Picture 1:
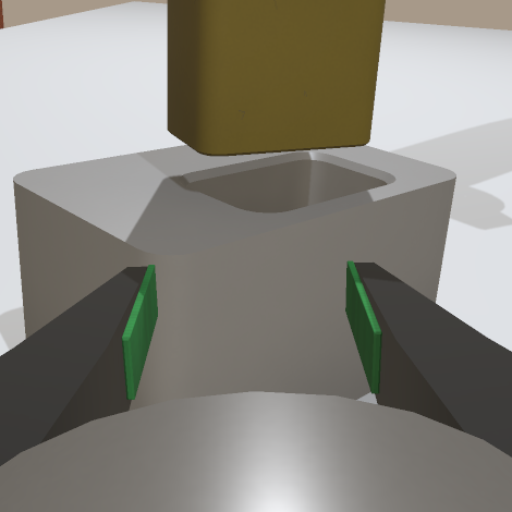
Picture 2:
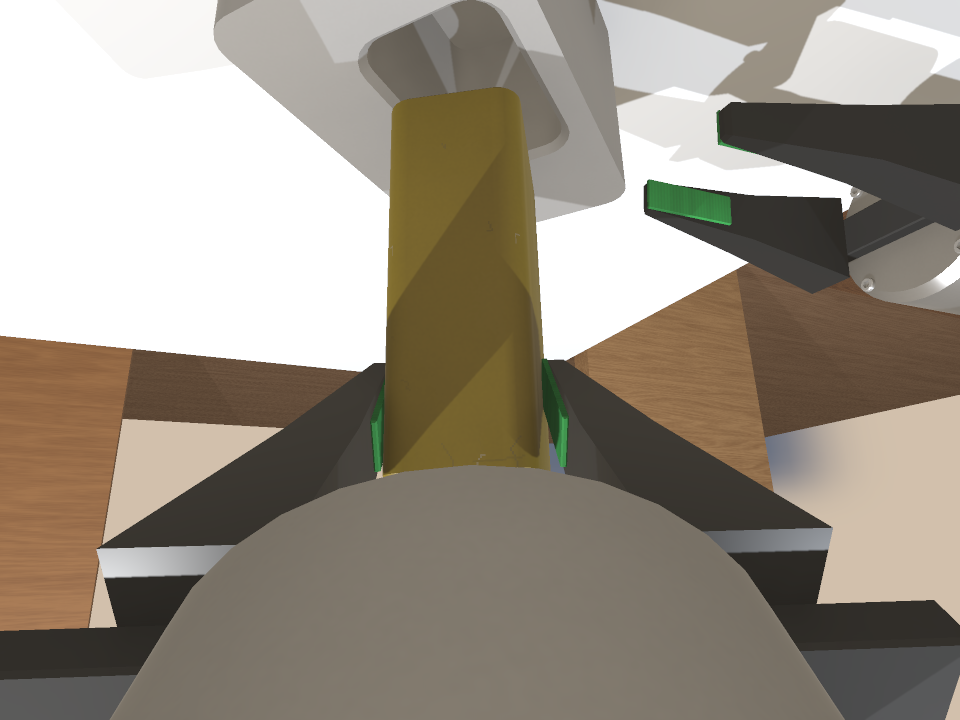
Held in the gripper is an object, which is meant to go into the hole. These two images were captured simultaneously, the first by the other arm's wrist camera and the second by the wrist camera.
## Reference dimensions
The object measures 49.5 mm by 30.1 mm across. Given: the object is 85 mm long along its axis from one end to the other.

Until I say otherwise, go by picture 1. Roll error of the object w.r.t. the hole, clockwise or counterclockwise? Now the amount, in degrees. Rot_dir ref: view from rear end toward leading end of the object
Clockwise, 17°
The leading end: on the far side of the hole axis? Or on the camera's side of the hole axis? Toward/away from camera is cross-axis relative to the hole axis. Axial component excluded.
Camera's side
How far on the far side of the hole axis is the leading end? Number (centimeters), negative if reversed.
-0.1
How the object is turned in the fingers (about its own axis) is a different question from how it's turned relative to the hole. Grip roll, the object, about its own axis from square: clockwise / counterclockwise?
Counterclockwise
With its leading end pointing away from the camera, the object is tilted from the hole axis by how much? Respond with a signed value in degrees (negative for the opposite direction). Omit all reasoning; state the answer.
0
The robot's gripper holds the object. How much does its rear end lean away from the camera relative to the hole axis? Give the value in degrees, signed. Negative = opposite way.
0
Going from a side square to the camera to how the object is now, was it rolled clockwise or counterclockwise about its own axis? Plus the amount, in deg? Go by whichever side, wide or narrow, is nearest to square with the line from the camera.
Counterclockwise, 27°
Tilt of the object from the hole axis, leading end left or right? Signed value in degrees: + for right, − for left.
0
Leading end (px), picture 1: (268, 137)
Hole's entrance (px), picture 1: (290, 178)
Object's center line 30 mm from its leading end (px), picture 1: (275, 20)
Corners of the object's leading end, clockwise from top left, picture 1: (165, 129), (319, 121), (373, 145), (205, 157)
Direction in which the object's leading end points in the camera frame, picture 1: [-0.06, 0.92, 0.39]
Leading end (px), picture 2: (470, 157)
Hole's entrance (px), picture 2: (472, 104)
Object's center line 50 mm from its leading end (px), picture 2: (474, 337)
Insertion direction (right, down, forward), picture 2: [-0.03, -0.95, 0.31]
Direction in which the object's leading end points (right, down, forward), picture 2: [-0.03, -0.95, 0.31]
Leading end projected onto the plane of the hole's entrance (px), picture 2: (470, 122)
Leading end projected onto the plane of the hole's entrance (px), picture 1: (266, 178)
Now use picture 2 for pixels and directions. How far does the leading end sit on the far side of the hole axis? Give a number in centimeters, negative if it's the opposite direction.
+0.7
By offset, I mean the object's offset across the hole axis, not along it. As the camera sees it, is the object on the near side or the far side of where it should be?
the far side
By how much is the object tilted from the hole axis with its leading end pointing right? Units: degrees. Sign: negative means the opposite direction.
0
